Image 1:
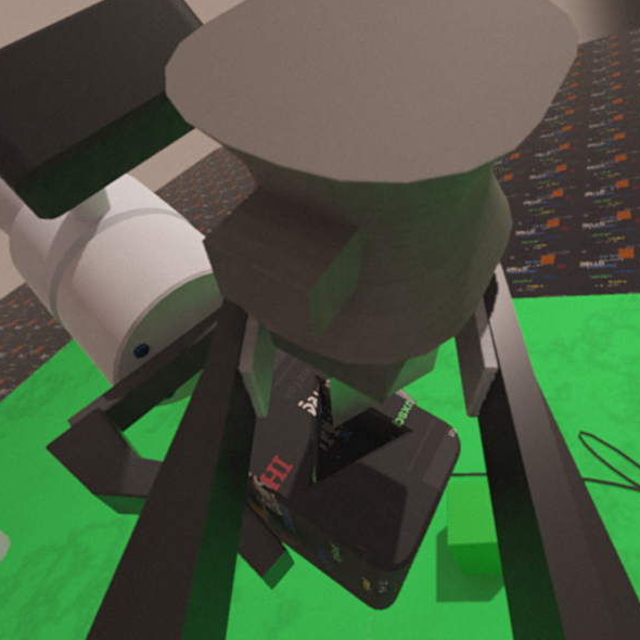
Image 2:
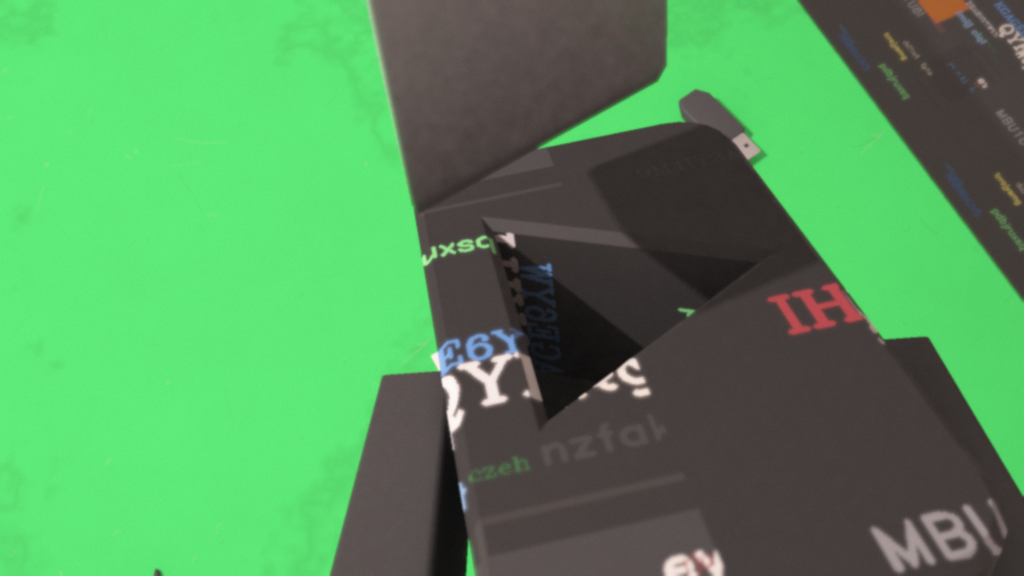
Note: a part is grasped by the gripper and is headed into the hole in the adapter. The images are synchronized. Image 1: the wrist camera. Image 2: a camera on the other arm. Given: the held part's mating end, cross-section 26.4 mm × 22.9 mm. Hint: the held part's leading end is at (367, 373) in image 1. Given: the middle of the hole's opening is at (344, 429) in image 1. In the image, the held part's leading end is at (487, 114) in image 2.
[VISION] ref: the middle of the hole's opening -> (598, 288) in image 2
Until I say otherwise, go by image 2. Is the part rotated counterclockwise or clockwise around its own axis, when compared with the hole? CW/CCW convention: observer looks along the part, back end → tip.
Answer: counterclockwise
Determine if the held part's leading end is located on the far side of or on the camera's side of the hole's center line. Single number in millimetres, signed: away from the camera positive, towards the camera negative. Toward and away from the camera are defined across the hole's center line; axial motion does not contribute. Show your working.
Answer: Image 2: tip at (487, 114), hole at (598, 288)
Image 1: tip at (367, 373), hole at (344, 429)
Let g be the gap along the axis, d the offset away from image 2's camera, and s the offset to the right in image 2
s ≈ -7.8 mm
In image 2 it looks 14.8 mm out along the axis: 0.76 g + 0.65 d + 0.04 s = 14.8
In image 1 it looks 12.0 mm out along the axis: 0.38 g - 0.64 d - 0.67 s = 12.0
Solving: g = 19.2 mm, d = 0.8 mm
So: 0.8
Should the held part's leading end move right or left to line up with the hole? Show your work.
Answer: Tip at (487, 114), hole at (598, 288)
Gap along the axis ≈ 19.2 mm
Pushed straight in, it lands at (515, 292)
Its miss has a component of 82.8 px left
Scale that way ≈ 10.57 px/mm
Offset = 82.8 / 10.57 = 7.8 mm
So: right
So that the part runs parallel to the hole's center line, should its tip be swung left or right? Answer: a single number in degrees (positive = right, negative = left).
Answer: 1
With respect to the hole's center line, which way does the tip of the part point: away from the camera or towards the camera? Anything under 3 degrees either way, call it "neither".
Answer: neither
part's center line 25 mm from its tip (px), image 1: (370, 314)
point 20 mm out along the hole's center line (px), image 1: (342, 394)
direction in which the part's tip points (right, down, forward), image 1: [-0.01, 0.65, 0.76]
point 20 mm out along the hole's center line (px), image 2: (583, 98)
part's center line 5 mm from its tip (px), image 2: (479, 56)
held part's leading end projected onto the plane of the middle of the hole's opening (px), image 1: (366, 409)
